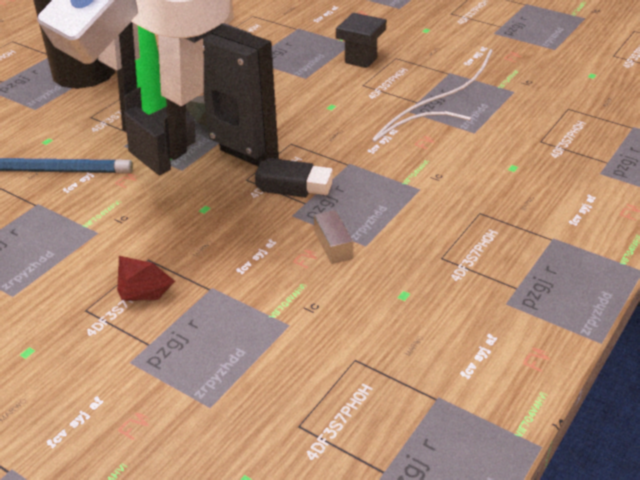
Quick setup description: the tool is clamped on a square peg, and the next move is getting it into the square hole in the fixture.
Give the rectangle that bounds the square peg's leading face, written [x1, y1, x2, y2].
[171, 100, 195, 145]
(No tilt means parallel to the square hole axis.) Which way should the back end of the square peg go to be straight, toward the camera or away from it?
Toward the camera, by 6°.
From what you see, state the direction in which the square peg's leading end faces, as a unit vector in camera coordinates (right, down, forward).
[0.70, -0.47, 0.54]
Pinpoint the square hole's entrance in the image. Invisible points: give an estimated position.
[225, 108]
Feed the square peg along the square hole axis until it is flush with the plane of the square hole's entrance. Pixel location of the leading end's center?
[224, 97]
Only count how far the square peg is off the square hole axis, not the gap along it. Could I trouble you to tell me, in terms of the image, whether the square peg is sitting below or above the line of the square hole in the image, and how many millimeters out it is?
Above, 7.5 mm
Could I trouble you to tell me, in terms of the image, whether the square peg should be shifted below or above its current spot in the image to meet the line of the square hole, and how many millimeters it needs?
Below, 7.5 mm
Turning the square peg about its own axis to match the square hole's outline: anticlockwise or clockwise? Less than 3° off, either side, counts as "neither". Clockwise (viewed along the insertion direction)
anticlockwise
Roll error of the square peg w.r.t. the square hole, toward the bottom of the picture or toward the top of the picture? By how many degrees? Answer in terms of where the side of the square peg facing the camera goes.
down, 8°
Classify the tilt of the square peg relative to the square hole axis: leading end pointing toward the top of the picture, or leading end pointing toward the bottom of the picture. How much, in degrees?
down, 5°
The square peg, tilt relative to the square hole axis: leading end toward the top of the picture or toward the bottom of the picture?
down
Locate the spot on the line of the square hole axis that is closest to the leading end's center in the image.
[185, 134]
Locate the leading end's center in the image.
[183, 123]
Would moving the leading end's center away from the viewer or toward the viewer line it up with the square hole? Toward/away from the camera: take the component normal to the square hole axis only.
away
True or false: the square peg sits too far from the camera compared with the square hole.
False
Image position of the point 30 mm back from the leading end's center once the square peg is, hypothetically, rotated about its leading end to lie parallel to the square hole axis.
[153, 142]
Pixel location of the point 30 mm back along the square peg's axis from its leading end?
[149, 140]
